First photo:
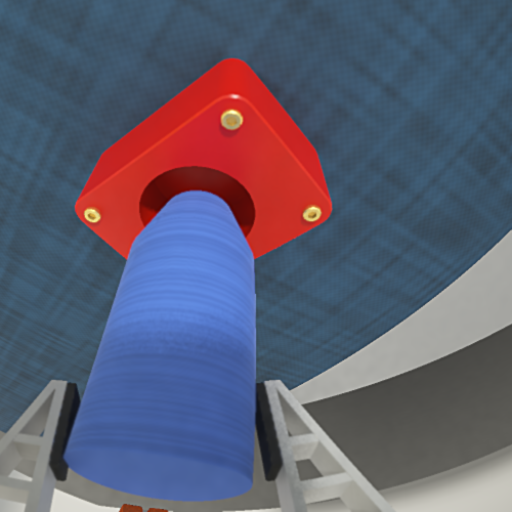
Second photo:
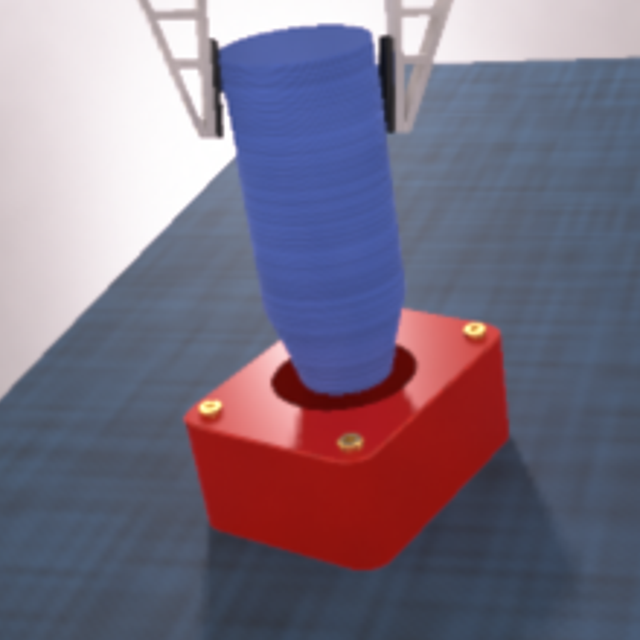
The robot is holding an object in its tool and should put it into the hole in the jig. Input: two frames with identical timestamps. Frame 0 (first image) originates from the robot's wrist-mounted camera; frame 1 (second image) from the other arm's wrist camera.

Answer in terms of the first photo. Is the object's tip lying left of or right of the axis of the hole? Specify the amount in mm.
right, 0.4 mm
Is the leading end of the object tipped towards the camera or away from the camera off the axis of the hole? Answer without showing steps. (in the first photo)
away
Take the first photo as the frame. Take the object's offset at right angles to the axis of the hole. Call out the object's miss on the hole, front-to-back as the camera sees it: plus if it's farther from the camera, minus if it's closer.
+1.1 mm
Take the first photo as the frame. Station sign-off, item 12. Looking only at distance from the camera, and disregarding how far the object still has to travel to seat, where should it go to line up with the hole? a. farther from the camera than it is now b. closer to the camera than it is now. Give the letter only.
b
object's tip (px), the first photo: (197, 219)
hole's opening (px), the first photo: (196, 214)
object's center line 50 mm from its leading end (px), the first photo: (171, 396)
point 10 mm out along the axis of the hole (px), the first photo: (192, 241)
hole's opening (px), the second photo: (344, 372)
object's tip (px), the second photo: (346, 372)
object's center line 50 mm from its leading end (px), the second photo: (308, 131)
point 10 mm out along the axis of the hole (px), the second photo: (337, 329)
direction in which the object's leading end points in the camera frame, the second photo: [0.10, 0.86, 0.51]
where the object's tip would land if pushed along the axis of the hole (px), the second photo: (347, 374)
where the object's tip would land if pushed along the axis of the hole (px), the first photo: (197, 218)
